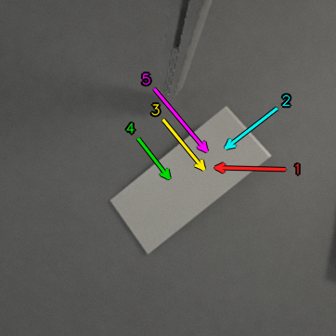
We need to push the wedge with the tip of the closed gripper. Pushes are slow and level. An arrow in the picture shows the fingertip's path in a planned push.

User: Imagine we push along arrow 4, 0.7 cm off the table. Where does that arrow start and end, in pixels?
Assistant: From (138, 139) to (168, 177)

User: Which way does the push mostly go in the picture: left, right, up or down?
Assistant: down

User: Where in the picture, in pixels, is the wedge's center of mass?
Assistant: (202, 168)

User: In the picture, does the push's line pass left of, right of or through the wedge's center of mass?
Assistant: Left of it

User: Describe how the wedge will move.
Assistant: It slides, and turns counterclockwise by about 20° (seen from above).
